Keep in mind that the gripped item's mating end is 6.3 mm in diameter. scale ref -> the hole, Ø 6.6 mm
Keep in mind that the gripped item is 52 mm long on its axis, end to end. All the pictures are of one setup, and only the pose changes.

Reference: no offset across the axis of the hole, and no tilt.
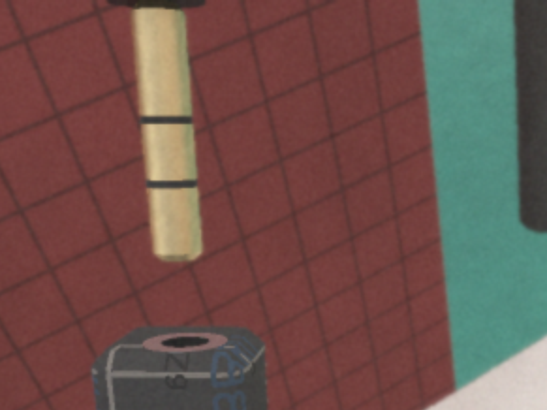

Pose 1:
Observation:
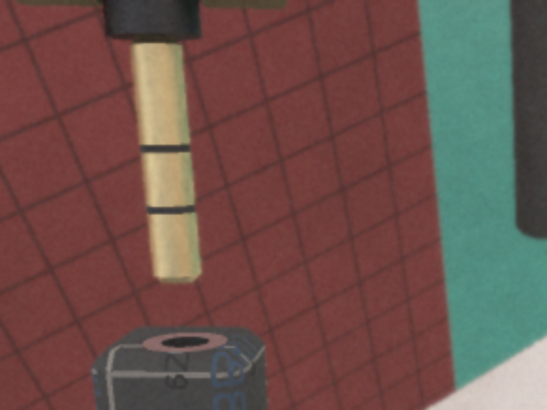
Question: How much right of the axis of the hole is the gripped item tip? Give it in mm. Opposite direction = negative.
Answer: -0.3
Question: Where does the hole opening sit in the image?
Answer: [185, 342]

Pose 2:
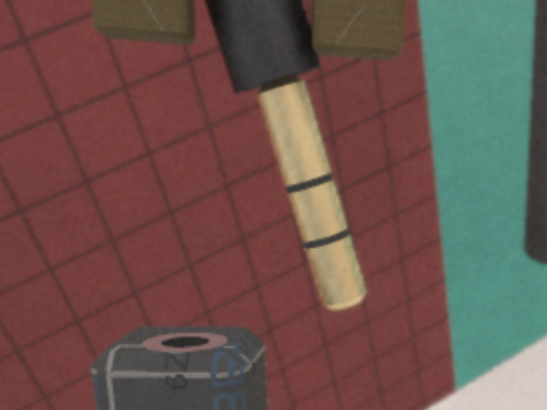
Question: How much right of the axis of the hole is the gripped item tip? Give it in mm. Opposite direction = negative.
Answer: 22.2
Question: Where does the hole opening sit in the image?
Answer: [185, 342]
